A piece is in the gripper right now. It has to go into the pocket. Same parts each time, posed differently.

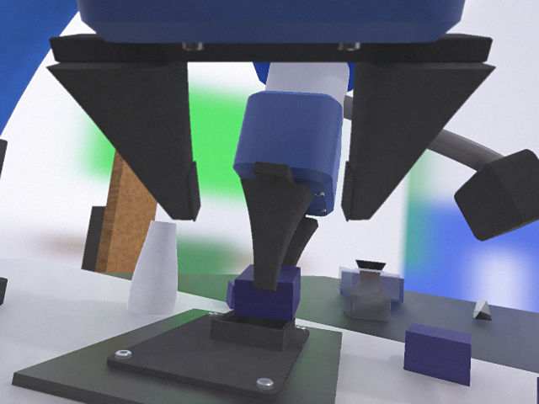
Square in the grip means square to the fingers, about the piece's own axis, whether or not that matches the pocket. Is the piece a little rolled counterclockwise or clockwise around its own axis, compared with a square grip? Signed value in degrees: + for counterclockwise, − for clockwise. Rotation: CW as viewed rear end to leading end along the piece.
-1
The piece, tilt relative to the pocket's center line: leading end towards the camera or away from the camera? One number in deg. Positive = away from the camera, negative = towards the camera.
12
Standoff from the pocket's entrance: 6.9 mm

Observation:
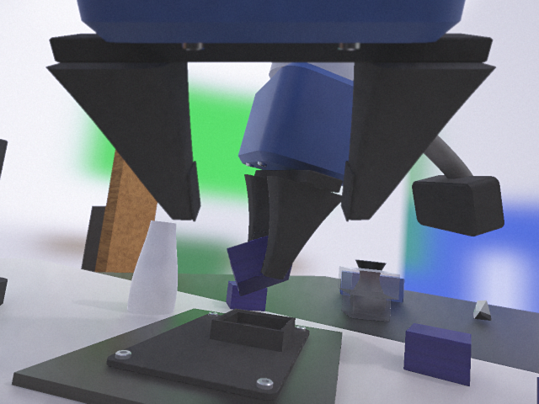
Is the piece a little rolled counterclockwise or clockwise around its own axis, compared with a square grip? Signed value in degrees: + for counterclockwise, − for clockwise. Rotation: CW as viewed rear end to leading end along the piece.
-3
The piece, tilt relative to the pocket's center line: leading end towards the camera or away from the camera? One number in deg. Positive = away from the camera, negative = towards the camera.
-22
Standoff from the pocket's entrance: 21.4 mm

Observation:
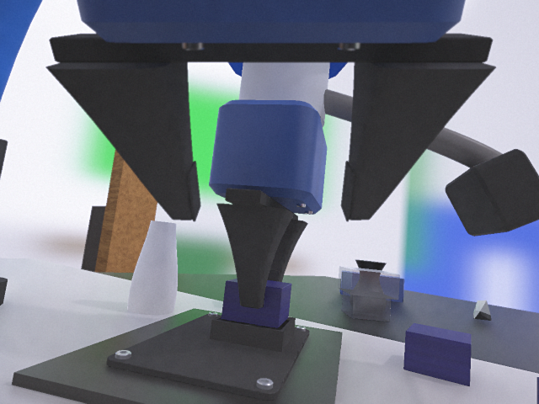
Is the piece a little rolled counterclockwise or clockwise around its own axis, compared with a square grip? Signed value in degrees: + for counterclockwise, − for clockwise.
0
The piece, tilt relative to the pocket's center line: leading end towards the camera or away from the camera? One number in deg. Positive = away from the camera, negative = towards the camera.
0
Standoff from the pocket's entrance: 0.2 mm
